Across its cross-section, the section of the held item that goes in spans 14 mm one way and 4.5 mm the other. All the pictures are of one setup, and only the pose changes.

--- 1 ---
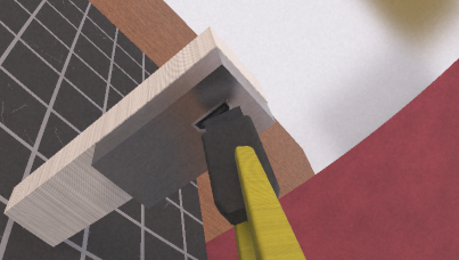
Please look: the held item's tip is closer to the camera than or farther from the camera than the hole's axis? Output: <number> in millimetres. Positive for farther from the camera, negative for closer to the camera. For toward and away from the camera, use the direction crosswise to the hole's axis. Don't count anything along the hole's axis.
-2.7
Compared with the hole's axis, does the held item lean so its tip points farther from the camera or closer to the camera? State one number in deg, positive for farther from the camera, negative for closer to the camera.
0
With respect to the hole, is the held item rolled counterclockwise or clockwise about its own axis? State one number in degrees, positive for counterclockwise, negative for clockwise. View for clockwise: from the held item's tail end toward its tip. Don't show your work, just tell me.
-17

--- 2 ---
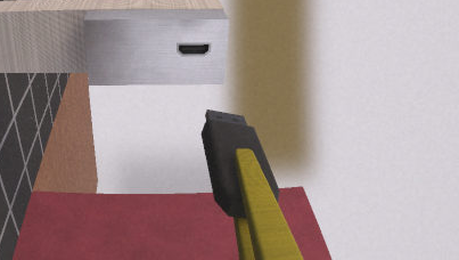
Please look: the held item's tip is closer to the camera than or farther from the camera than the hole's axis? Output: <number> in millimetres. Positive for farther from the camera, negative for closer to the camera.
4.3
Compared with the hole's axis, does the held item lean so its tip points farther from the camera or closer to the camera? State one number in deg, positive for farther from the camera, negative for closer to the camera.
1
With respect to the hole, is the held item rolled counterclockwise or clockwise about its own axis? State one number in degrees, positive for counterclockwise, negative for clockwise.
-13
